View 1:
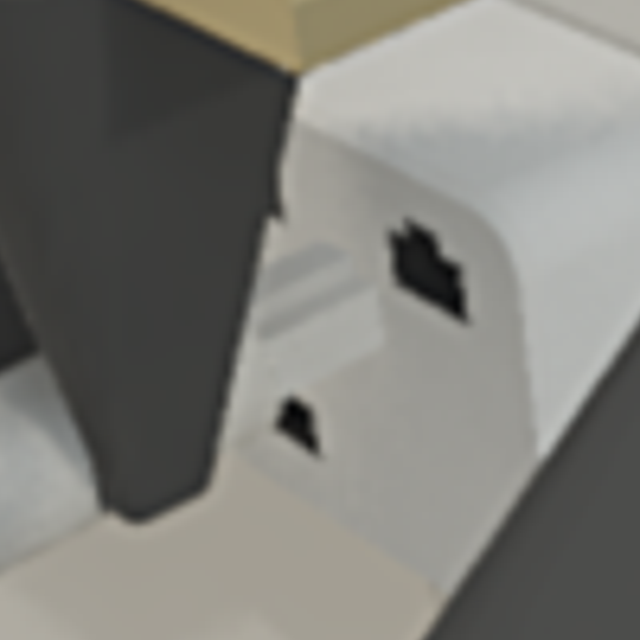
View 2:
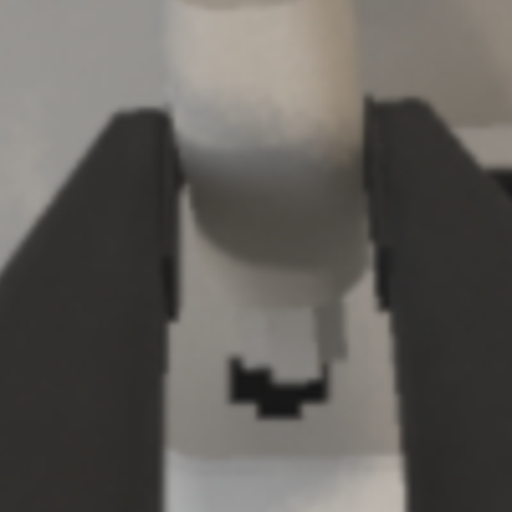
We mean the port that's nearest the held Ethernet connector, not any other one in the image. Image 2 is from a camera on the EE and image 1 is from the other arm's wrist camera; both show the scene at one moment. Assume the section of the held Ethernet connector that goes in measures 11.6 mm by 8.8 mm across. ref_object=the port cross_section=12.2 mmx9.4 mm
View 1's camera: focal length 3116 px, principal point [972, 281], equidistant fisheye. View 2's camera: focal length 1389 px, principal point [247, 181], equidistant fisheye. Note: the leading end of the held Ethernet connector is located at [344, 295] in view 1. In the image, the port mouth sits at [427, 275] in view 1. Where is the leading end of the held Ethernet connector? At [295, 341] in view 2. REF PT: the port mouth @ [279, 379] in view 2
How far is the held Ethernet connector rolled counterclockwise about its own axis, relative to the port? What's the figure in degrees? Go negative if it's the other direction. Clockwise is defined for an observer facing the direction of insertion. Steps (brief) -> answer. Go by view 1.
Across its tip, its midline runs from [339, 256] to [349, 334]
Matched to the port, that would run from [340, 256] to [349, 334]
So it's rolled about 2° counterclockwise
=> 2
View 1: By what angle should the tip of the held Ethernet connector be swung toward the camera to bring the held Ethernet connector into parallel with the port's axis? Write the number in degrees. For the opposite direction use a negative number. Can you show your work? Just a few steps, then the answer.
Tip at [344, 295]
30 mm back along its center line: [99, 422]
If it were straight, that would be at [93, 423]
The difference has a component of 6.0 px toward the camera
At about 4.22 px/mm, that's 6.0 / 4.22 = 1.4 mm
Its back end leans asin(1.4 / 30) = 3° that way, so its tip points away from the camera
=> 3
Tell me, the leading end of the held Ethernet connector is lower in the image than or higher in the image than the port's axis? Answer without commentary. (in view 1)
higher
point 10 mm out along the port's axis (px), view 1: [348, 316]
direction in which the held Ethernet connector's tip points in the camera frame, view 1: [0.64, -0.39, 0.66]
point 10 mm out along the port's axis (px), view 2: [275, 328]
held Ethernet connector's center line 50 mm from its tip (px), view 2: [254, 8]
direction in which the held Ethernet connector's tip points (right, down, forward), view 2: [0.10, 0.66, 0.75]
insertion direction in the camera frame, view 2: [0.06, 0.68, 0.73]
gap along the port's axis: 8.6 mm
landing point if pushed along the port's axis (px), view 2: [297, 384]
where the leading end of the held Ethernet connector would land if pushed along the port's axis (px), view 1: [412, 261]
